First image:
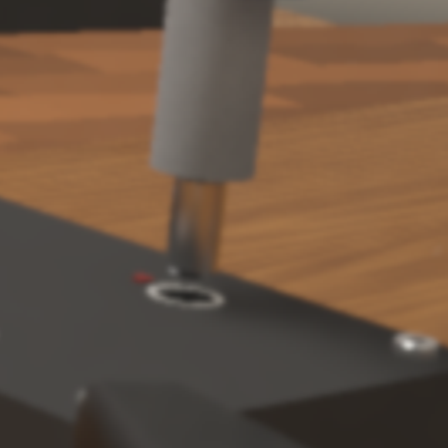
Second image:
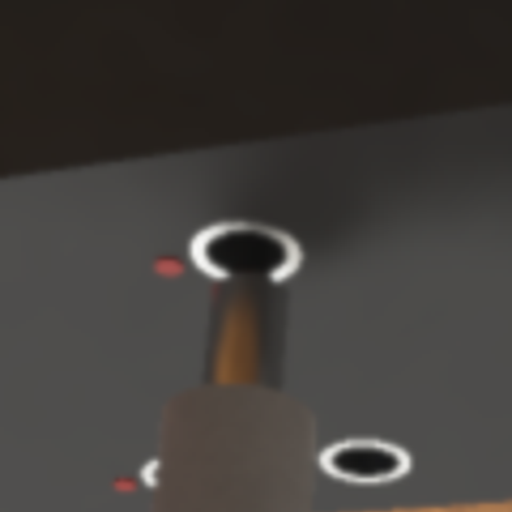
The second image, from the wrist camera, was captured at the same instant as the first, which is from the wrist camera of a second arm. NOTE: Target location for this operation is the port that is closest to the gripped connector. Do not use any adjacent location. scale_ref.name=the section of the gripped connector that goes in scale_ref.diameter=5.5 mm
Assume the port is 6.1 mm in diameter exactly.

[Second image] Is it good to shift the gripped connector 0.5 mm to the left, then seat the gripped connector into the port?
Yes. It's already straight, so go ahead.
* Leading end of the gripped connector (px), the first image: (190,274)
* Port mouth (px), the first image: (185,295)
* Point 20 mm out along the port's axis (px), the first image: (208,106)
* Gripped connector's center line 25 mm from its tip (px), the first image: (217,35)
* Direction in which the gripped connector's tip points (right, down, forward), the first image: [-0.08, 0.98, 0.16]
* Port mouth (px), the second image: (246,253)
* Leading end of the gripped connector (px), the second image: (251,283)
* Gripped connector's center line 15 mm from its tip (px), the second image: (234,473)
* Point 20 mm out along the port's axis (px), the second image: (225,506)
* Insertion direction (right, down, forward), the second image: [0.08, -0.90, 0.42]
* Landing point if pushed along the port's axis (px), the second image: (253,253)
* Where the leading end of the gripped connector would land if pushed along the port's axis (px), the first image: (187,297)

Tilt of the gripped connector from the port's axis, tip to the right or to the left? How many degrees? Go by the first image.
0°

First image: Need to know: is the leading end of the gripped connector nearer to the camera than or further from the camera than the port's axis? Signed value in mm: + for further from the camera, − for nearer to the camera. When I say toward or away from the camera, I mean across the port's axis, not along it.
-0.5

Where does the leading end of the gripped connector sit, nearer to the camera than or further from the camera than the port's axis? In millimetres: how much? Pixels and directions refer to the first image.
Nearer, 0.5 mm

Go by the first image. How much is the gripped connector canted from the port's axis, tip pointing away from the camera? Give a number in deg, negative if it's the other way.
0
